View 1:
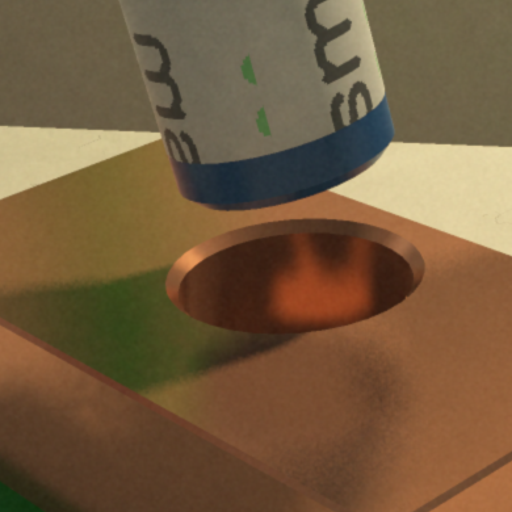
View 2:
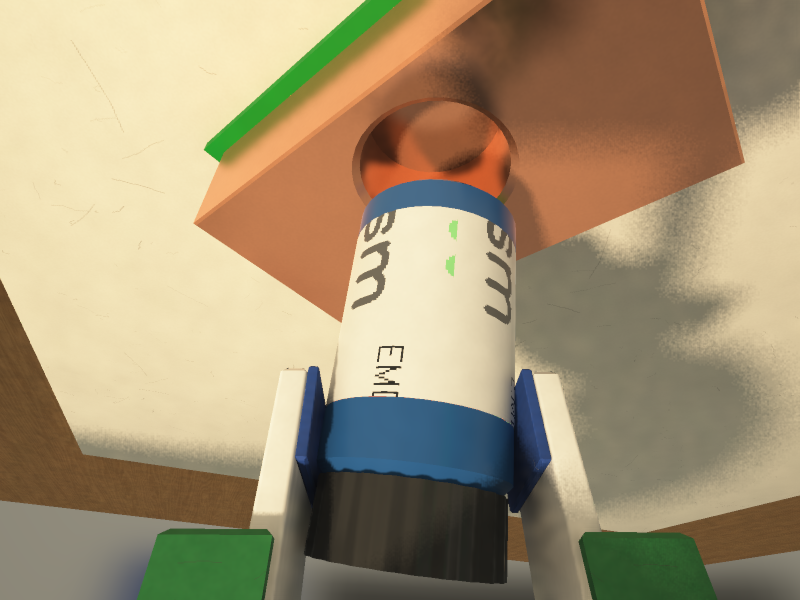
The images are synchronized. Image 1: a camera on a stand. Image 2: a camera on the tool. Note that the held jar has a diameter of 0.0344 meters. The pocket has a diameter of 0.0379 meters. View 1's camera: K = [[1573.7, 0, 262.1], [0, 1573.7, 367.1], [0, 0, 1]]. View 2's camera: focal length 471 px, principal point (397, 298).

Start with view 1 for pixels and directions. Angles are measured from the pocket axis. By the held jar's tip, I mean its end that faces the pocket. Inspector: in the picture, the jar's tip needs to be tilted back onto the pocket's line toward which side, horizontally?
Left

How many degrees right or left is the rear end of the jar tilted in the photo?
11° left.

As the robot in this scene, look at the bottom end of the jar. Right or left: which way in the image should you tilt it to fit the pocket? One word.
left

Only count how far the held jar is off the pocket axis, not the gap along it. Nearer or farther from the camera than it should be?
nearer

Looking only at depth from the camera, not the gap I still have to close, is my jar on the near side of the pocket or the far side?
It's on the near side.

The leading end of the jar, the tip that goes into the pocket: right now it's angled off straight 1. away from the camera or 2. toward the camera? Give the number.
2

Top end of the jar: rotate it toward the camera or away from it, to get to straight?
Toward
